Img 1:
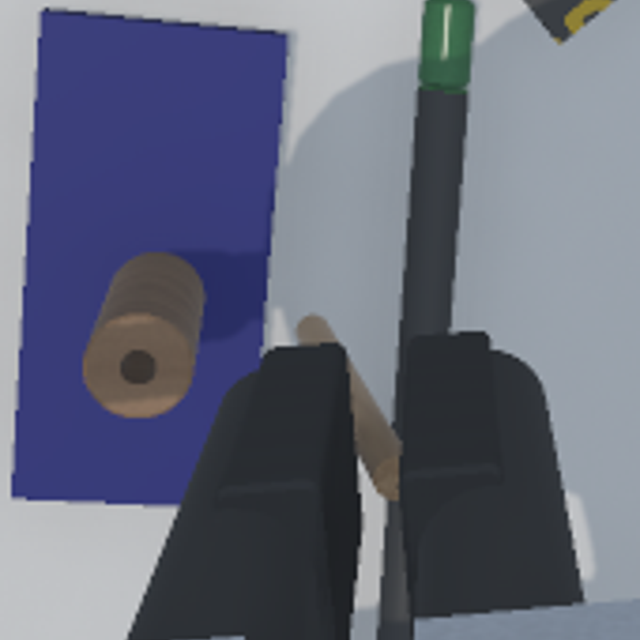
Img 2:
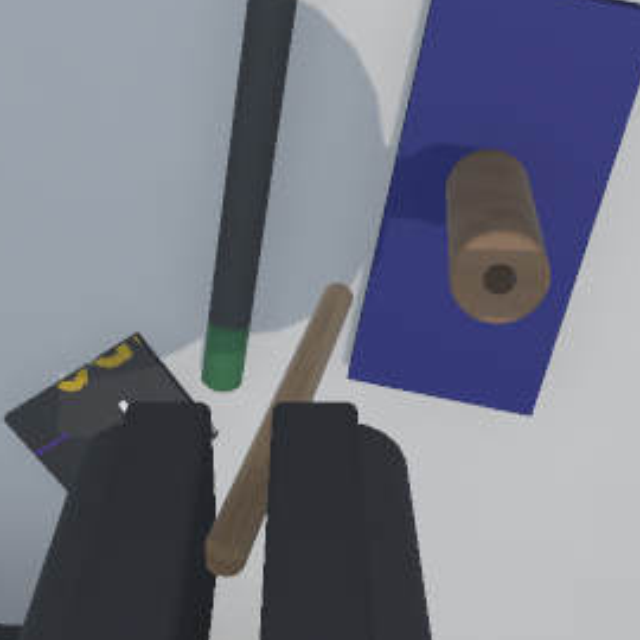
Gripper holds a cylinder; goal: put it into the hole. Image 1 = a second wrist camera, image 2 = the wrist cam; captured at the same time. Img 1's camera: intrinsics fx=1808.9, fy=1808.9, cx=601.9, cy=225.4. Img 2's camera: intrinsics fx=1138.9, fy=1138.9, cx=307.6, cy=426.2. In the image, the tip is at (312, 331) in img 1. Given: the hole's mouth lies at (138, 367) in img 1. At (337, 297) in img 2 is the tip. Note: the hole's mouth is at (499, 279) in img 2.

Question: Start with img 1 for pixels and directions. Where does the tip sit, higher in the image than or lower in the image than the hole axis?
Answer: Higher
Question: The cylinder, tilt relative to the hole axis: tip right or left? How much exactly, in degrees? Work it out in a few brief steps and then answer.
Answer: Tip at (312, 331)
50 mm back along its center line: (383, 456)
If it were straight, that would be at (325, 466)
The difference has a component of 58.7 px right
At about 11.03 px/mm, that's 58.7 / 11.03 = 5.3 mm
Its rear end leans asin(5.3 / 50) = 6° that way, so its tip points left
Final answer: Left, 6°
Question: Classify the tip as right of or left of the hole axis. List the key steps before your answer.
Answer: Tip at (312, 331), hole at (138, 367)
Gap along the axis ≈ 1.7 mm
Pushed straight in, it lands at (312, 327)
Its miss has a component of 175.5 px right
Scale that way ≈ 8.65 px/mm
Offset = 175.5 / 8.65 = 20.3 mm
Final answer: Right
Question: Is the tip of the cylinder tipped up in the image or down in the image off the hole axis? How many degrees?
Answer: Down, 1°
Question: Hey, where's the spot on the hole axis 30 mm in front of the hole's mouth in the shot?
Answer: (117, 446)
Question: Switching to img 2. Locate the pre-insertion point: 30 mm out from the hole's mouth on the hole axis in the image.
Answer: (515, 390)
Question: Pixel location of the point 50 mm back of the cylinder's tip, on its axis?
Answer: (241, 515)
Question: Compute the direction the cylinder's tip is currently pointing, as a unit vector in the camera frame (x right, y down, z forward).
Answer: [0.20, -0.49, 0.85]
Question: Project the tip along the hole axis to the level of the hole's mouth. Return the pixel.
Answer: (338, 292)
